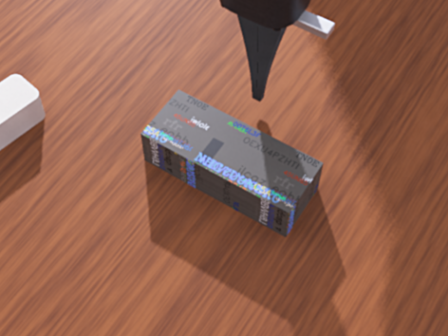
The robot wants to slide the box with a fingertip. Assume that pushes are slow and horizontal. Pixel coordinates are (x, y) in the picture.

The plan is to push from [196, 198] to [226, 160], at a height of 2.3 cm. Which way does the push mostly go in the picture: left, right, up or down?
up

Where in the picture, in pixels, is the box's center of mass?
[230, 161]

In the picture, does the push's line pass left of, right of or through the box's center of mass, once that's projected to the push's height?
Through it

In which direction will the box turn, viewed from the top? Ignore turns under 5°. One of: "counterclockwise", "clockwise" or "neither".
neither
